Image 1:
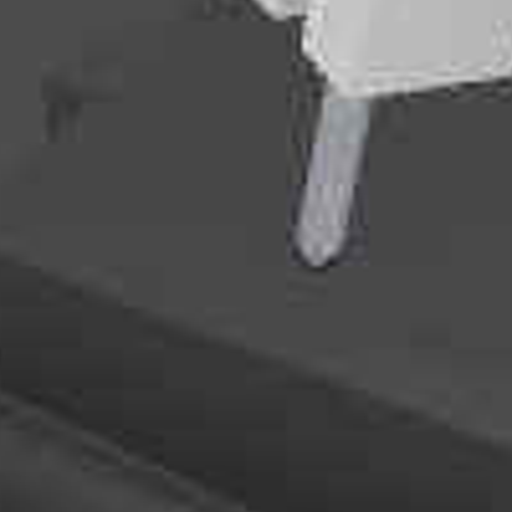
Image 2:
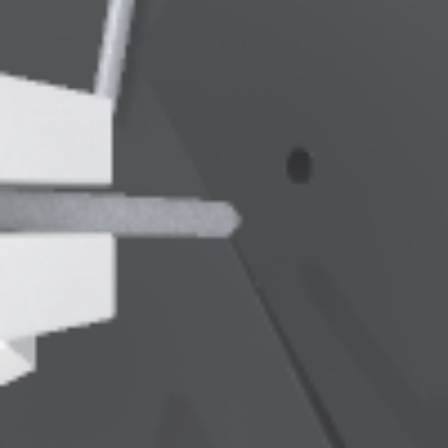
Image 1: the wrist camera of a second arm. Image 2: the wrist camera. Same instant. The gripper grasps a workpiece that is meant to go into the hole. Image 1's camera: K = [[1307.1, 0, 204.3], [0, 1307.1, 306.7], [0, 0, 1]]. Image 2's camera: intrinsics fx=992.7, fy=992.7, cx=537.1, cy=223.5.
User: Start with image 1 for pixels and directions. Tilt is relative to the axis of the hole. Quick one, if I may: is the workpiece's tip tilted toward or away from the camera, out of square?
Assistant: Toward
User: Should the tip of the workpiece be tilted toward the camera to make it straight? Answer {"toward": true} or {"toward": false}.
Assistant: {"toward": false}
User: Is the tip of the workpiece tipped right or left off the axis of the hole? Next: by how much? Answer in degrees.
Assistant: Left, 3.5°
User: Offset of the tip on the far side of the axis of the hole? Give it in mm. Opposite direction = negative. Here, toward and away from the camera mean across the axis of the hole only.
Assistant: -9
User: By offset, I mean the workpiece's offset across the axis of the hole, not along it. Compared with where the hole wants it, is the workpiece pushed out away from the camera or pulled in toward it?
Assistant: Pulled in
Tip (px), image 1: (315, 264)
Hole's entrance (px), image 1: (319, 253)
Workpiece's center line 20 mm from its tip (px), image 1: (345, 110)
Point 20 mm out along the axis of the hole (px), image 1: (336, 117)
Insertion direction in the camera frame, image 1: [-0.03, 0.72, 0.69]
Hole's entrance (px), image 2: (297, 166)
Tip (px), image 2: (238, 220)
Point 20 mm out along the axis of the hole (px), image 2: (180, 162)
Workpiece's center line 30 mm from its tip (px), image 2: (50, 212)
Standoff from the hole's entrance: 6 mm
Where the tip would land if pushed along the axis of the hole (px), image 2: (273, 219)
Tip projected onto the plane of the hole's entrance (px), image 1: (310, 305)
